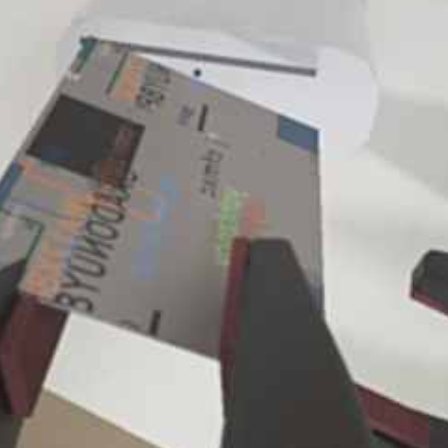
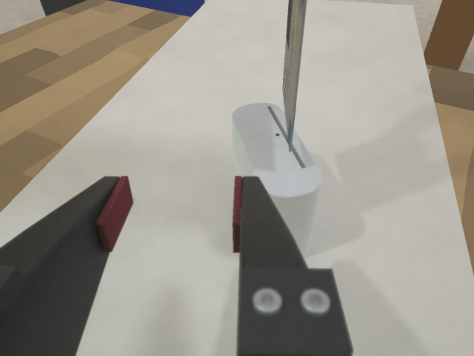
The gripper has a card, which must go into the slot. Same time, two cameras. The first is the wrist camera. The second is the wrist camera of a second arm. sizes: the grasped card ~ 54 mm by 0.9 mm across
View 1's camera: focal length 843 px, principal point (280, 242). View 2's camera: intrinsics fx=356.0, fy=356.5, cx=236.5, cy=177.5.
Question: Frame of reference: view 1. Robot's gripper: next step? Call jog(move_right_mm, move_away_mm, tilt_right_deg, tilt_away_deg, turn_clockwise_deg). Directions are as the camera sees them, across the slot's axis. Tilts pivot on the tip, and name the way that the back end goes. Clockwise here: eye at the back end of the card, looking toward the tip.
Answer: jog(-3.3, -0.6, 0, 0, -16)

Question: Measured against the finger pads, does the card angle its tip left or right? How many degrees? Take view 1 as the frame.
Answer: 0 degrees

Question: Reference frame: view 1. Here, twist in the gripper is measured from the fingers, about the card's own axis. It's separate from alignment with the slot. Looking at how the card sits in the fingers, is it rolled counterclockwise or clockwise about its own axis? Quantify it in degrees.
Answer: Clockwise, 24 degrees
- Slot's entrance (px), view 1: (198, 57)
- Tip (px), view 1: (206, 84)
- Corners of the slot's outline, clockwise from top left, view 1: (80, 36), (316, 69), (314, 77), (80, 45)
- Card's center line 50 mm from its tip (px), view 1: (178, 200)
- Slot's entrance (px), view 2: (284, 133)
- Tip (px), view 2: (286, 117)
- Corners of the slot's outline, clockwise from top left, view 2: (267, 106), (270, 106), (305, 167), (301, 167)
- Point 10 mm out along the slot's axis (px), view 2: (285, 117)
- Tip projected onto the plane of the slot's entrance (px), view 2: (284, 137)
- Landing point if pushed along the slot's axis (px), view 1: (211, 63)
